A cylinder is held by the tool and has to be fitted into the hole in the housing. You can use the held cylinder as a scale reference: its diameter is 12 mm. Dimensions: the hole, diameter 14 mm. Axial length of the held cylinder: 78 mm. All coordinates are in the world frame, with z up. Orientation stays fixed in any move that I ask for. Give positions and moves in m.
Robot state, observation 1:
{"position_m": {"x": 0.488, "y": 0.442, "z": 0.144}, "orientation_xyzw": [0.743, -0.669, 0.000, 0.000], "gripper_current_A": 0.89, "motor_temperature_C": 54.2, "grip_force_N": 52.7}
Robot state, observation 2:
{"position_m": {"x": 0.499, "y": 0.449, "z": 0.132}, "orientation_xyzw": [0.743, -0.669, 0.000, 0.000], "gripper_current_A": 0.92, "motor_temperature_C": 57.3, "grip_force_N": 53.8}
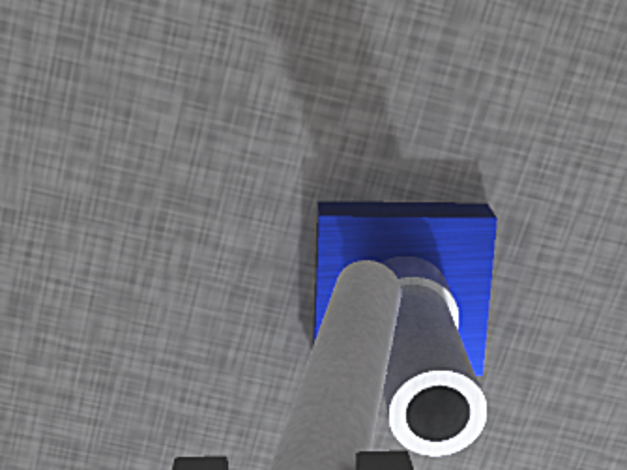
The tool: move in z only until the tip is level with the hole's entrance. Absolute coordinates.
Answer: {"x": 0.499, "y": 0.449, "z": 0.116}
